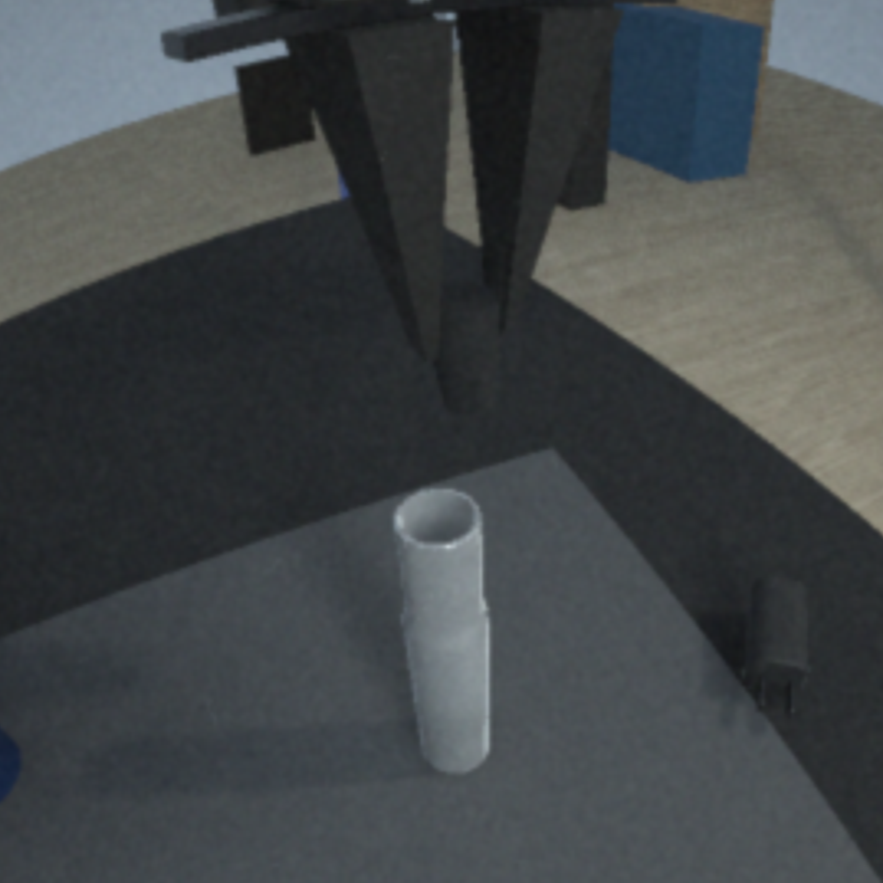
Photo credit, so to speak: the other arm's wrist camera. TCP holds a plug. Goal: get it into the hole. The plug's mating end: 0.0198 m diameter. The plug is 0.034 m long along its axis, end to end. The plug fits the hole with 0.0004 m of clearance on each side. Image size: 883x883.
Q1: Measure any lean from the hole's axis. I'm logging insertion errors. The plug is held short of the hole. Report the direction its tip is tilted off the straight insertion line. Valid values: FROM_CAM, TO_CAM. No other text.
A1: TO_CAM
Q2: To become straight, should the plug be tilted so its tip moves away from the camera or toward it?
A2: It should be tilted so its tip moves away from the camera.
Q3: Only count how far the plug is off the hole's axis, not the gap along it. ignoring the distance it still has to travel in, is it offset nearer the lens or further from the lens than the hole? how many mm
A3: further from the lens, 42 mm
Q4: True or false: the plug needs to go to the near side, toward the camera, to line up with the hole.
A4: True
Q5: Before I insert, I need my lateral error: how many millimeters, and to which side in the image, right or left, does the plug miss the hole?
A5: 11 mm, right
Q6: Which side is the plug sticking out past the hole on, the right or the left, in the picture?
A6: right
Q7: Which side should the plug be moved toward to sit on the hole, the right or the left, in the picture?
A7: left
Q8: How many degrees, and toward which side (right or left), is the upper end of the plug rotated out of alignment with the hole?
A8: 2.8° to the left
